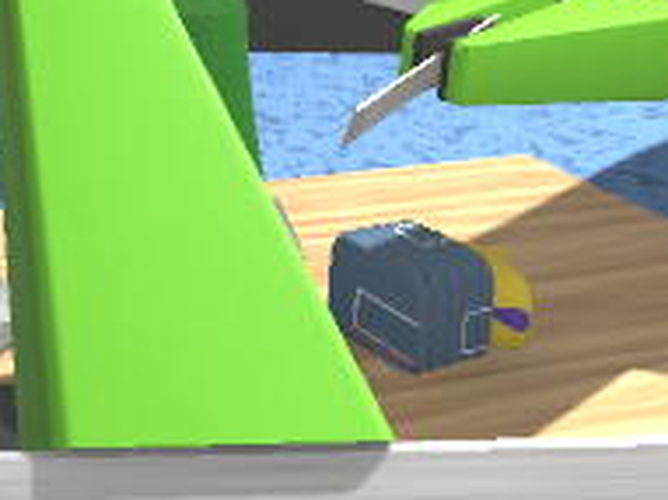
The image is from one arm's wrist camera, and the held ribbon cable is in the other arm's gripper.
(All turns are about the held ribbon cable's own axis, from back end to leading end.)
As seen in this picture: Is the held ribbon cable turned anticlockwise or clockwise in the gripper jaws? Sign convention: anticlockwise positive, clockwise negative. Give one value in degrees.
-22.1
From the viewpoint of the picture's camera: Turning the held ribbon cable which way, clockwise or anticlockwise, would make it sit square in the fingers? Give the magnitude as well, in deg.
Anticlockwise, 22.1 degrees
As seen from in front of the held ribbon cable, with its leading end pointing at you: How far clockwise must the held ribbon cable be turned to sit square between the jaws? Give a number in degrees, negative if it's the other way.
-22.1
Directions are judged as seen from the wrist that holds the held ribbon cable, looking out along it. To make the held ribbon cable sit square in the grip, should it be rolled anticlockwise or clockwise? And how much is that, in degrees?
Clockwise, 22.1 degrees
